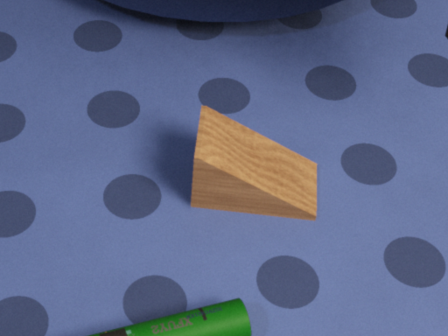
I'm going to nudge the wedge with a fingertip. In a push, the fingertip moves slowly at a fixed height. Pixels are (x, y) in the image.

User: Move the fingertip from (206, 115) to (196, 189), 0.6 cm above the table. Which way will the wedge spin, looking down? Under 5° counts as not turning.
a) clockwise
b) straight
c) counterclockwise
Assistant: c
